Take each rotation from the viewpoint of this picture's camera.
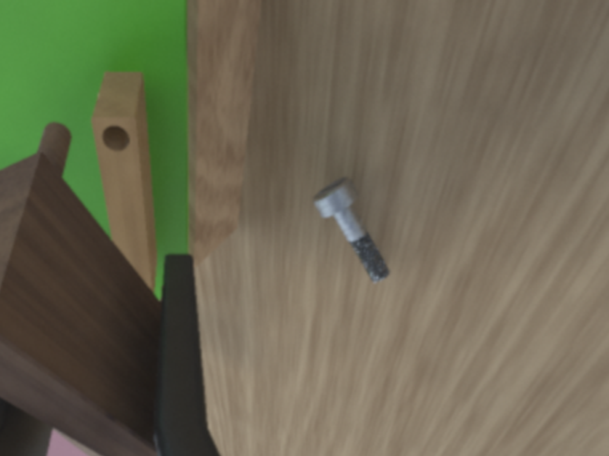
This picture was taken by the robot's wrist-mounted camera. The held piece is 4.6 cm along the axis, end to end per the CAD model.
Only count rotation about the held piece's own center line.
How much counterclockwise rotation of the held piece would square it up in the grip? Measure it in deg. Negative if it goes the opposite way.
-24

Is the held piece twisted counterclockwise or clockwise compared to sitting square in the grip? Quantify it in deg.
Counterclockwise, 24 degrees

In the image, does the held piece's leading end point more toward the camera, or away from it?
Away
